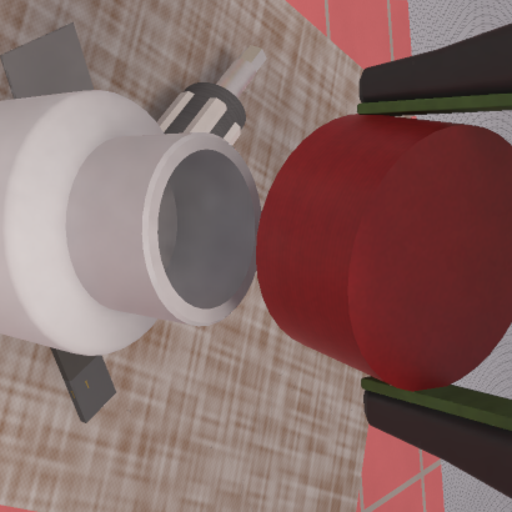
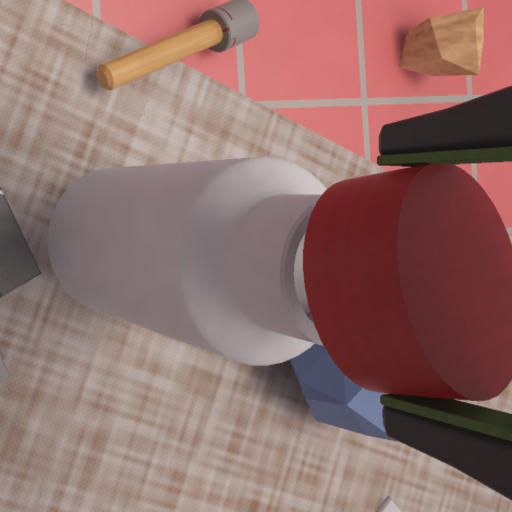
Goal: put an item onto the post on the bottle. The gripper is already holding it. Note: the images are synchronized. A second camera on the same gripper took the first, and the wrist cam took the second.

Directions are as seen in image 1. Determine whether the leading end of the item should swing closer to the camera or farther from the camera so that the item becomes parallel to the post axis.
Closer
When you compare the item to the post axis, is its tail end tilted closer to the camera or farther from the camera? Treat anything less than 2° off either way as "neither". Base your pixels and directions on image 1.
Closer
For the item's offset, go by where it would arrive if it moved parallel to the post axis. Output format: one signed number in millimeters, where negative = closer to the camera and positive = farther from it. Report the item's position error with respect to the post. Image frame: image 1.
11.5
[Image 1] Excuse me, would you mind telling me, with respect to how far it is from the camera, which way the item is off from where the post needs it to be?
Too far from the camera
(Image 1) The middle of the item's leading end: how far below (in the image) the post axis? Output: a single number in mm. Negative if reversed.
-0.8
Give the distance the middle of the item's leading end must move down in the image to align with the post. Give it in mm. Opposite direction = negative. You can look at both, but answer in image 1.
0.8
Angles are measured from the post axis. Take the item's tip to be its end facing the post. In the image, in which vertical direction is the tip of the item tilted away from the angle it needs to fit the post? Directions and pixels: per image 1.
Up
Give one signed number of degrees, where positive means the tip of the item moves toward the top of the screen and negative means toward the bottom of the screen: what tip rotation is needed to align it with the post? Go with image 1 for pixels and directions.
-11
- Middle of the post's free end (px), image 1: (209, 228)
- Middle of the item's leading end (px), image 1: (347, 232)
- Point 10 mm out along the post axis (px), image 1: (267, 232)
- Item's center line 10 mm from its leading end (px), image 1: (410, 250)
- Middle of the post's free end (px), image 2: (344, 271)
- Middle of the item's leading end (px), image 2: (368, 282)
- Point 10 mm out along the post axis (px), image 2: (388, 277)
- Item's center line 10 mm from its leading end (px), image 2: (429, 279)
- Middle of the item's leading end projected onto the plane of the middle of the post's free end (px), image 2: (299, 272)
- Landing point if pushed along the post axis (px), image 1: (250, 226)
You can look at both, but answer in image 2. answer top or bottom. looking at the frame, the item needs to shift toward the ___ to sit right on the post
top
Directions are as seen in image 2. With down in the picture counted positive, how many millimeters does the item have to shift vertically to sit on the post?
-1.4 mm
